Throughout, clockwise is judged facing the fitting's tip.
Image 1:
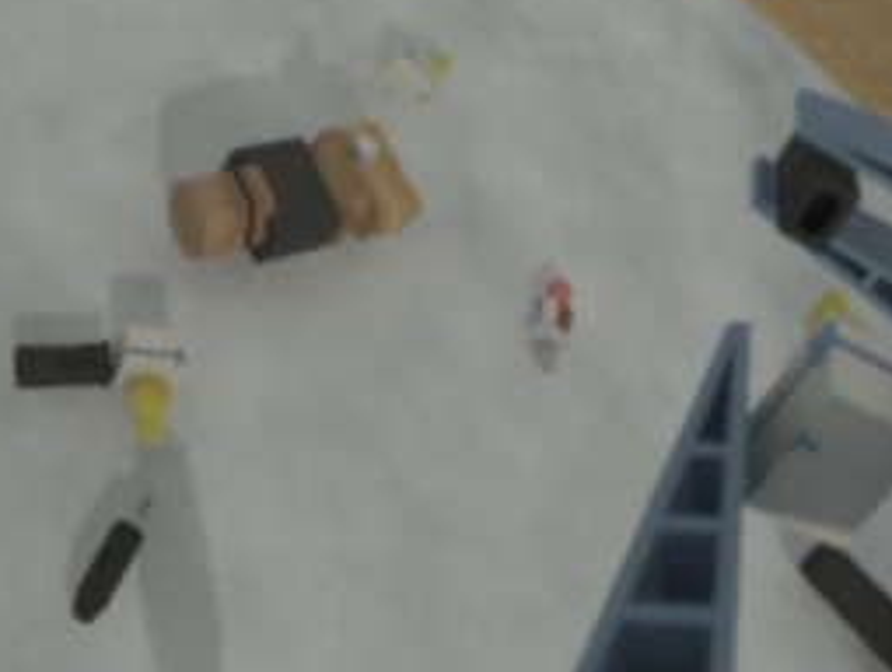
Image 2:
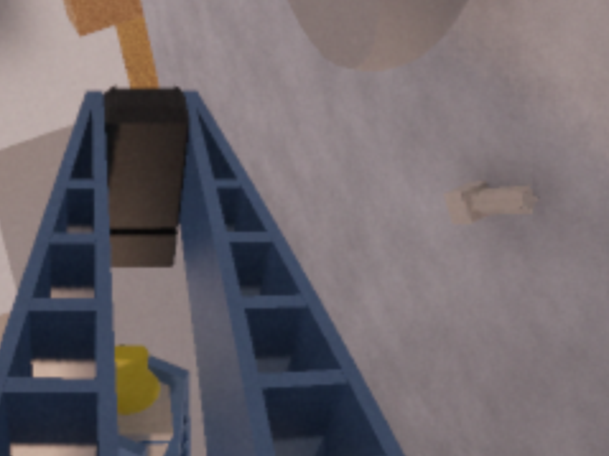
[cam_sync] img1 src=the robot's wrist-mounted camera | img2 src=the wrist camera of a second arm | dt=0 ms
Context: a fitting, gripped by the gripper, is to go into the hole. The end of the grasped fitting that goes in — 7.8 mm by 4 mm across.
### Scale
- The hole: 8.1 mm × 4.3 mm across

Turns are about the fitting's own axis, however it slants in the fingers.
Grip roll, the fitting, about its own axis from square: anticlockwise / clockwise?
anticlockwise

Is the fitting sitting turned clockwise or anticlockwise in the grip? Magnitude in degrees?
anticlockwise, 29°
